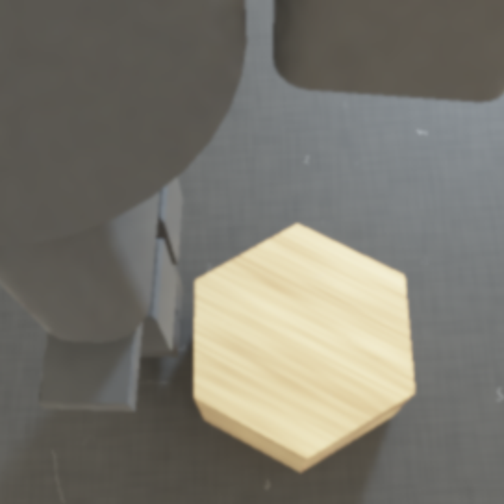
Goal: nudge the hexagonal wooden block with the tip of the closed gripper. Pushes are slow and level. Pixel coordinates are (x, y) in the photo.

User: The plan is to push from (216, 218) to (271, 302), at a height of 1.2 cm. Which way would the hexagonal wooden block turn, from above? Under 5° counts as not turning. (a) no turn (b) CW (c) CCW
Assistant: a
